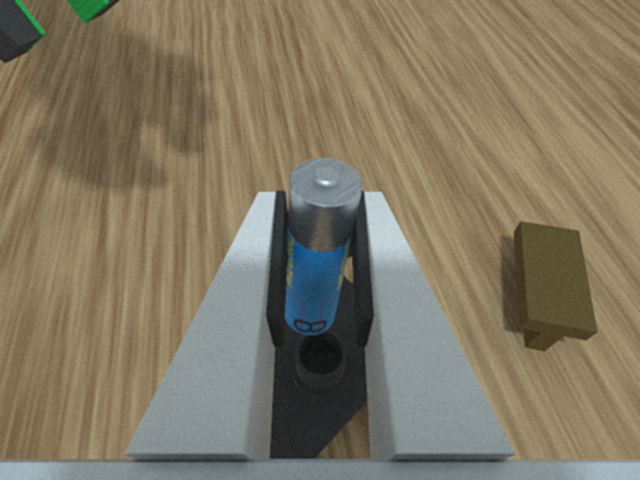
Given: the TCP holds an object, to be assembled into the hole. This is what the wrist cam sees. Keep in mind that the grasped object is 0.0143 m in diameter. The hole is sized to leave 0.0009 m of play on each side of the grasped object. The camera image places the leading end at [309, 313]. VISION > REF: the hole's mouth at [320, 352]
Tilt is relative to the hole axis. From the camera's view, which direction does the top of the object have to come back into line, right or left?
Left
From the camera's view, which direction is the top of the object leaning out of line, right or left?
Right
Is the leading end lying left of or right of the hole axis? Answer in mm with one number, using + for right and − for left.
-3
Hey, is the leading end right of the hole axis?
No
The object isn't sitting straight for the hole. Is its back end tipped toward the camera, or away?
Away
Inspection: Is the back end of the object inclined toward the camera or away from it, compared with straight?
The back end is inclined 5° away from the camera.
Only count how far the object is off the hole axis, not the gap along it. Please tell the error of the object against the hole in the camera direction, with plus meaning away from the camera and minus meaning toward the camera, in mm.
-2 mm
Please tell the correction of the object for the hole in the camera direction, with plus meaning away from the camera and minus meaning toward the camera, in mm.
+2 mm
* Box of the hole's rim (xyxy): [298, 331, 342, 374]
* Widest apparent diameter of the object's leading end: 50 px
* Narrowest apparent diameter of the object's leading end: 43 px
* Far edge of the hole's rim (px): [320, 331]
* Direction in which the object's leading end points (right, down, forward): [-0.08, 0.65, 0.75]
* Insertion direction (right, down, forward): [0.00, 0.58, 0.81]
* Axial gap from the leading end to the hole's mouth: 37 mm
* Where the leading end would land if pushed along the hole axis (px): [311, 357]
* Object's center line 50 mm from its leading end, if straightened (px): [304, 196]
